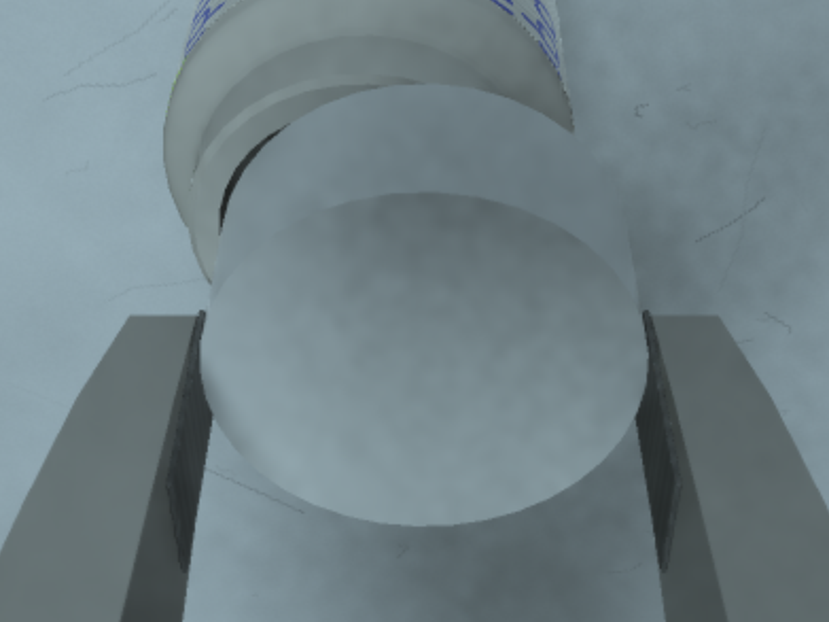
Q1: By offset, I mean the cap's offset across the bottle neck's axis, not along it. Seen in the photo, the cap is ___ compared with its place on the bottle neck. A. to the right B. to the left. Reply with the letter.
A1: A

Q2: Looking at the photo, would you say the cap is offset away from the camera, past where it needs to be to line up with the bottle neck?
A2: Yes

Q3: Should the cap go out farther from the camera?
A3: No

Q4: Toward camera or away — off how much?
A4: 1.0 mm away from the camera.
